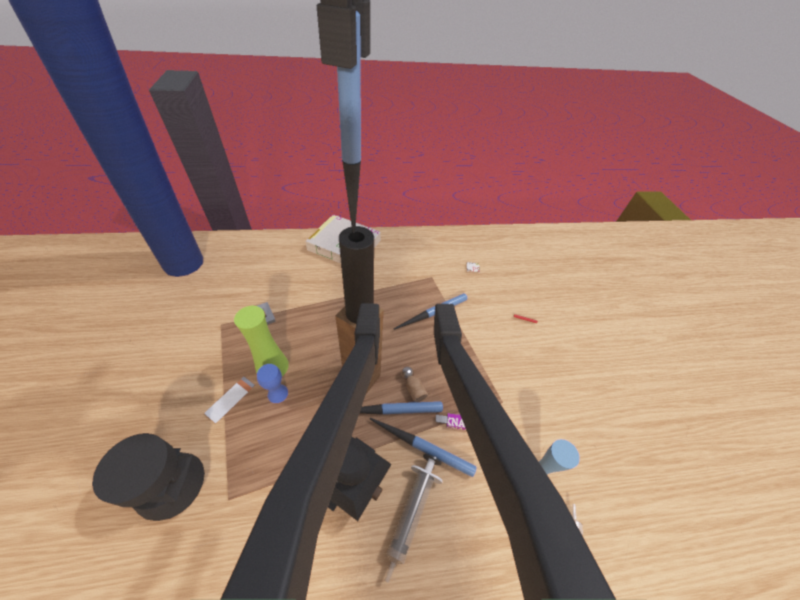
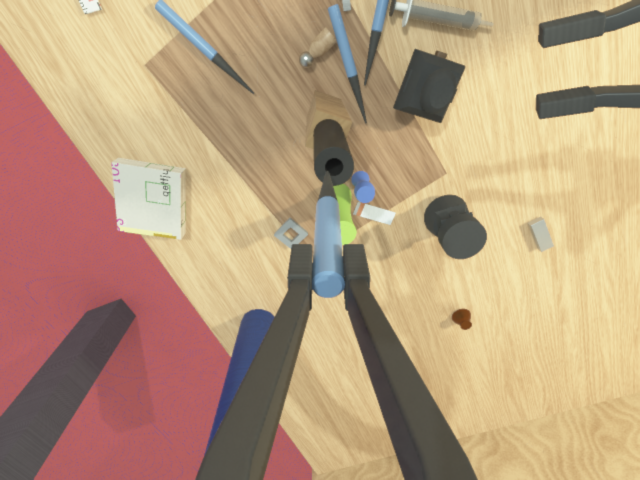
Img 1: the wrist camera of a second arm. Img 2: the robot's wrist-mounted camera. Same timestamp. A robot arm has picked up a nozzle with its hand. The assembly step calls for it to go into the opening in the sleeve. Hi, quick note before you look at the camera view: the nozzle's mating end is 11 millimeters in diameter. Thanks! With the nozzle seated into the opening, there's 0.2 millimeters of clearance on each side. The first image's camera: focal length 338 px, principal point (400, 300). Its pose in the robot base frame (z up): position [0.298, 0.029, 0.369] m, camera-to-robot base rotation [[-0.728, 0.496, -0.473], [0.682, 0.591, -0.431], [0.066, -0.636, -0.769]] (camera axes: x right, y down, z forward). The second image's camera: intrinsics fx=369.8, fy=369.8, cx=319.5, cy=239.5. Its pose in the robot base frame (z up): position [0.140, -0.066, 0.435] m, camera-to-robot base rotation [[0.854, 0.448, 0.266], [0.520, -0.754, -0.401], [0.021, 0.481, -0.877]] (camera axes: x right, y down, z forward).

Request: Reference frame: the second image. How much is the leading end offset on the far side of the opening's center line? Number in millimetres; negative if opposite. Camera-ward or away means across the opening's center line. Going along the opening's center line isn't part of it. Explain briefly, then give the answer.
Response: The second image: leading end at (327, 172), opening at (334, 167)
The first image: leading end at (353, 231), opening at (356, 236)
Let g be the gap along the axis, d the offset away from the second image's camera, and s the offset to the right in the second image
s ≈ -4.6 mm
In the second image it looks 2.7 mm out along the axis: 0.31 g + 0.95 d + 0.03 s = 2.7
In the first image it looks 3.4 mm out along the axis: 0.77 g + 0.14 d - 0.63 s = 3.4
Solving: g = 0.1 mm, d = 2.9 mm
So: +2.9
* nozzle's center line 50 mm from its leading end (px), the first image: (351, 163)
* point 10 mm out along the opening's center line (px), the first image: (356, 225)
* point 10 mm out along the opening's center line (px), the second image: (335, 172)
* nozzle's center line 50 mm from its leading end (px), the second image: (327, 204)
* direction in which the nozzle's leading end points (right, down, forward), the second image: [0.02, -0.48, 0.88]
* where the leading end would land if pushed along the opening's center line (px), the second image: (327, 172)
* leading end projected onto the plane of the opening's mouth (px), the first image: (353, 232)

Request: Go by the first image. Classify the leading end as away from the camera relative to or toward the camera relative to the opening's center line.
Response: away

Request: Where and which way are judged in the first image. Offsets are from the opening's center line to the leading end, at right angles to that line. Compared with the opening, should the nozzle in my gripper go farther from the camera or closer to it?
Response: It should go closer to the camera.
